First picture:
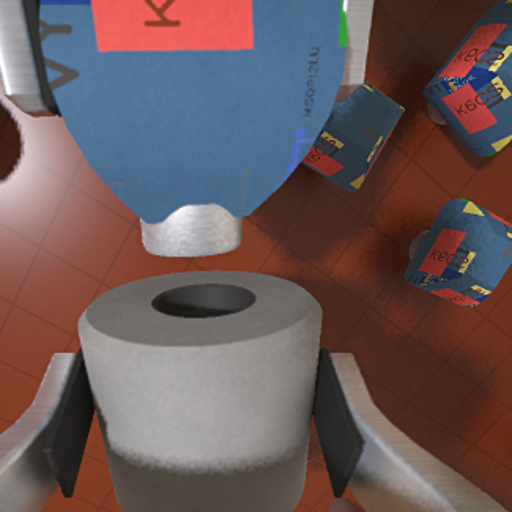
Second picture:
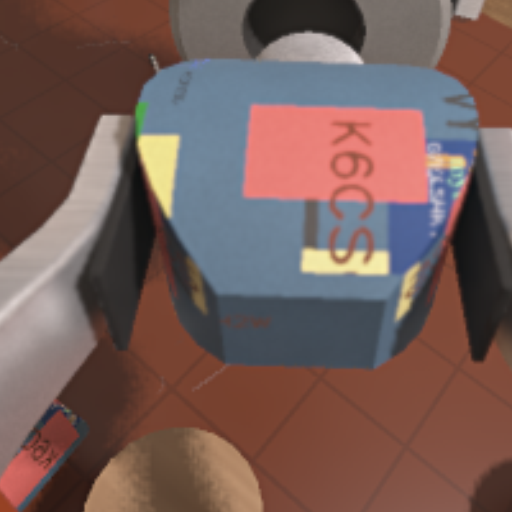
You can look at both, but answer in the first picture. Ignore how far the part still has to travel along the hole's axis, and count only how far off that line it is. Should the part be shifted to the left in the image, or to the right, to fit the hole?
It should be shifted to the right.
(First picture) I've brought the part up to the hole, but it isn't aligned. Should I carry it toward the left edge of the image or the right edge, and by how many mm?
The right edge, 1.8 mm
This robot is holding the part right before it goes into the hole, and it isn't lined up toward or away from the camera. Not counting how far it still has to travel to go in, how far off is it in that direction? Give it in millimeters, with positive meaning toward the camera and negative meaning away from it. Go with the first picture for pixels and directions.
-2.7 mm
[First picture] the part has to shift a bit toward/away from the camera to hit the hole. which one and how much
toward, 2.7 mm
